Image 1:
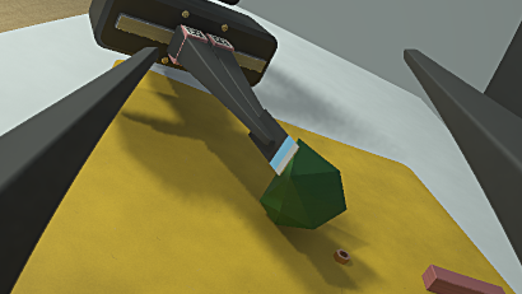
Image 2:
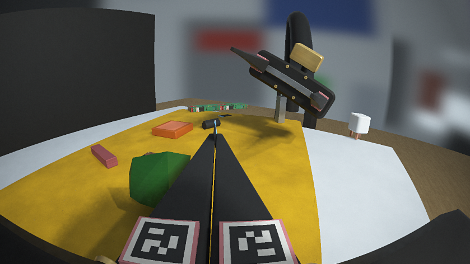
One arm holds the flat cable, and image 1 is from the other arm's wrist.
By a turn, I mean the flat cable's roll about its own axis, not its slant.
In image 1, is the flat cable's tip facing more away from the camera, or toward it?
toward
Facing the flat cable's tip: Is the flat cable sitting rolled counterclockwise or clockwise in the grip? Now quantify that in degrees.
clockwise, 6.8 degrees
